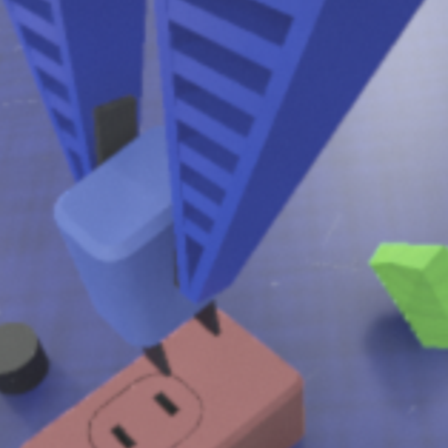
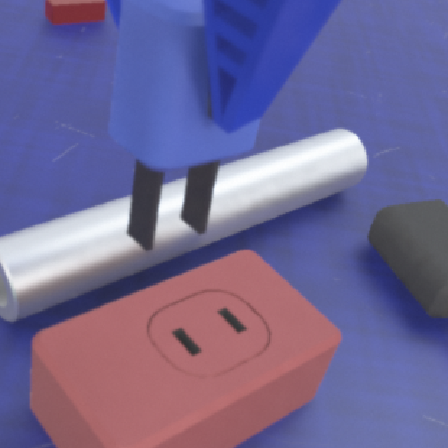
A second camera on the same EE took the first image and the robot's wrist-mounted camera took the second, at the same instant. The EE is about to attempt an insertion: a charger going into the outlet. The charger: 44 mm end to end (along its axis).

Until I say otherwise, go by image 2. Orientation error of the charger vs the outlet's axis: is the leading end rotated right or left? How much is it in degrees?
Right, 1.4°

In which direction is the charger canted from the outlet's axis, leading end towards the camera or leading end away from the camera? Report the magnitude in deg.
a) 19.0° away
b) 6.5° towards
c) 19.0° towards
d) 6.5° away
b

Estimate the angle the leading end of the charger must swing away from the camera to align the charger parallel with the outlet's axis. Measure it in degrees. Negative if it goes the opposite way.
6.5

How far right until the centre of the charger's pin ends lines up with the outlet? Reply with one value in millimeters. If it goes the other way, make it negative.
13

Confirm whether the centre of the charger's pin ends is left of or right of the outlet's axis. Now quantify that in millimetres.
Left, 13 mm
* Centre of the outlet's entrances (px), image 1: x=144, y=420
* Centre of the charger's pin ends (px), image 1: x=183, y=346
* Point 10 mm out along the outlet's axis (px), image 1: x=135, y=395
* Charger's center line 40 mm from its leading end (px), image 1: x=142, y=204
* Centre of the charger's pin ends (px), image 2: x=166, y=234
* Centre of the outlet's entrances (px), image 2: x=209, y=330
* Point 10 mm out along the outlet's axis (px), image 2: x=219, y=298
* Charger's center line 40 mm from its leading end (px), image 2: x=202, y=23
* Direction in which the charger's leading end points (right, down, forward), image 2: [-0.16, 0.81, 0.56]
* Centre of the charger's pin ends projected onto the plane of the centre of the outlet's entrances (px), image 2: x=149, y=323
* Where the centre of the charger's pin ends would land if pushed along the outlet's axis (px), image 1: x=201, y=414
